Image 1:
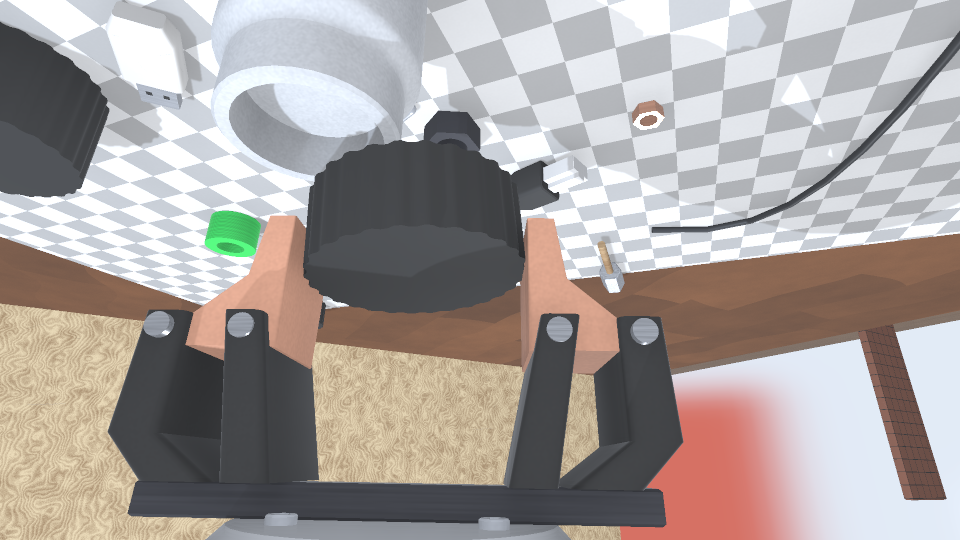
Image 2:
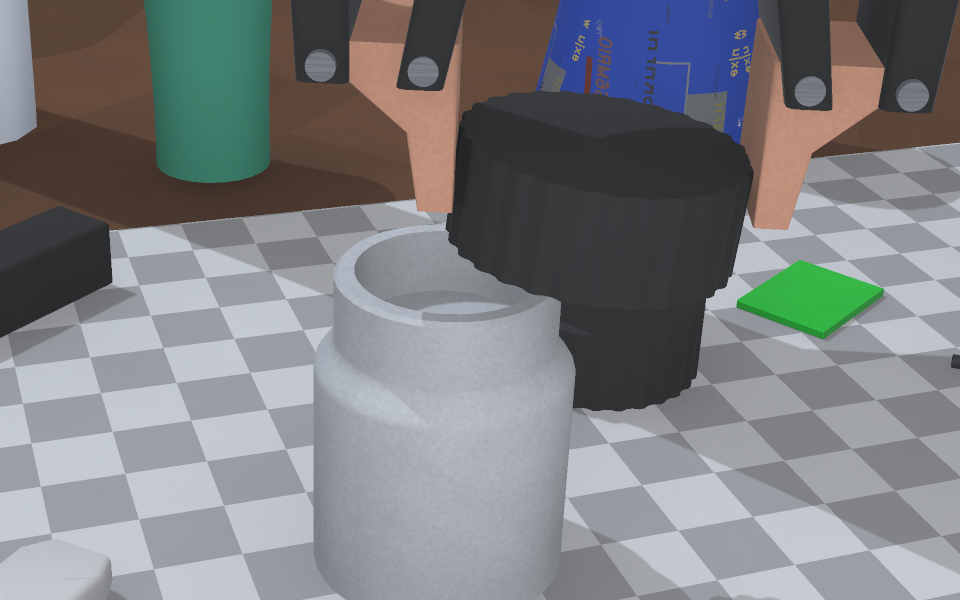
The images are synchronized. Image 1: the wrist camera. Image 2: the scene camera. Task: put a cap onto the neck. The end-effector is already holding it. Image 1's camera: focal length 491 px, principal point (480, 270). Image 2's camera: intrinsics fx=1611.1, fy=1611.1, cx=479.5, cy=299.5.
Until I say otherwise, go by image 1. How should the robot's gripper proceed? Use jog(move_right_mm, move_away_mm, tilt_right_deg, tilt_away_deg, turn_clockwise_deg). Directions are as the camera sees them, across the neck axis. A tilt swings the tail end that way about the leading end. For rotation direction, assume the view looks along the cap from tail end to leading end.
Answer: jog(-24.9, -3.6, -4, 3, 0)
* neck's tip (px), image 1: (309, 136)
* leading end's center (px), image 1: (416, 205)
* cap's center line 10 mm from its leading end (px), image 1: (417, 244)
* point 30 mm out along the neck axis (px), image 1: (287, 262)
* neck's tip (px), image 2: (448, 270)
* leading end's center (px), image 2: (589, 245)
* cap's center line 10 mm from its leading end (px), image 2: (598, 188)
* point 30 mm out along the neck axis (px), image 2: (455, 105)
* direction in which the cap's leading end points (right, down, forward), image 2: [-0.13, 0.89, 0.43]
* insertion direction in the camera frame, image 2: [-0.05, 0.89, 0.46]
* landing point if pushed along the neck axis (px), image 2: (583, 305)
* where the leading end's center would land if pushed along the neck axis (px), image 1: (419, 165)
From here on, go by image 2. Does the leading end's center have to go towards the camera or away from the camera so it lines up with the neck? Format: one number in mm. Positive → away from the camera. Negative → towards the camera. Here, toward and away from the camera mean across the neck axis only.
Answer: 10.0
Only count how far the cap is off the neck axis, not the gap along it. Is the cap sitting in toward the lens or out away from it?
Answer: in
